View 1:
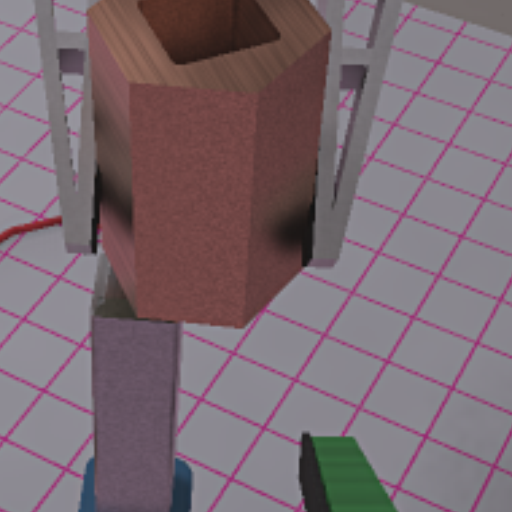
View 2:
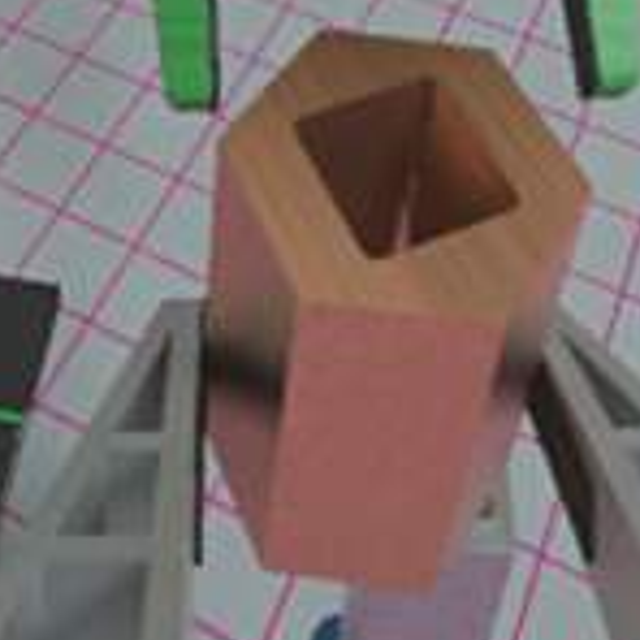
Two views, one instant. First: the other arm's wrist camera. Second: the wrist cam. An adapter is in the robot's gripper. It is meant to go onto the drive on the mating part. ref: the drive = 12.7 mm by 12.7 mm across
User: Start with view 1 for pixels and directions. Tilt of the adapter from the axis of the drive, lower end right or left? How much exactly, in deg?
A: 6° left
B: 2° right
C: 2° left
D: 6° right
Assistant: B
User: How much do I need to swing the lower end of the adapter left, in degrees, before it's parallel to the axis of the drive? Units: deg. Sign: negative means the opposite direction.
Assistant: +2
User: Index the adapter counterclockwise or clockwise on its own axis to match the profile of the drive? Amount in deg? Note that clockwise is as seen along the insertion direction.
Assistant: 26° clockwise
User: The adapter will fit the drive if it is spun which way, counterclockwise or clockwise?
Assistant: clockwise
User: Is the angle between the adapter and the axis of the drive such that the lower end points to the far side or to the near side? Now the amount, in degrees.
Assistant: 1° to the far side
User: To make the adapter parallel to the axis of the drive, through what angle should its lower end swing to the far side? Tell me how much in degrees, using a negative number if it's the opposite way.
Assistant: -1
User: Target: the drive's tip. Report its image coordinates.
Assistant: [139, 277]
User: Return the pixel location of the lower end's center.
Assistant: [202, 258]
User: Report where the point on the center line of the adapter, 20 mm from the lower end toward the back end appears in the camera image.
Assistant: [204, 147]
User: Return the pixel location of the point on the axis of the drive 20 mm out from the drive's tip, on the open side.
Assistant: [141, 168]
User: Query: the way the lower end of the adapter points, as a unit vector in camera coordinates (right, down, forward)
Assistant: [0.03, 0.62, 0.78]
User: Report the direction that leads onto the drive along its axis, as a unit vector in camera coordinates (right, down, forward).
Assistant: [-0.01, 0.63, 0.77]
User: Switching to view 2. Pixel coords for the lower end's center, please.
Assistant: [352, 438]
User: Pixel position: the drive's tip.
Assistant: [443, 465]
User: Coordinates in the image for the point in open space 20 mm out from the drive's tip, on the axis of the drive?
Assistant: [468, 345]
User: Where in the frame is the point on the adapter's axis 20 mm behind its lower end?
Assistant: [376, 309]
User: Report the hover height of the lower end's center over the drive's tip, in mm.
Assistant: 4.4
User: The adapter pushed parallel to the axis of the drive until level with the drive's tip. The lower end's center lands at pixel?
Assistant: [349, 463]
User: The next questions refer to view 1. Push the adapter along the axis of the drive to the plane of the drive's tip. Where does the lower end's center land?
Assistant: [200, 280]
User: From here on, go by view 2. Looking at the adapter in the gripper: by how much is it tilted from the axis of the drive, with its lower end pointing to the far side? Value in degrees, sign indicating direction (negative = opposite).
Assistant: -1
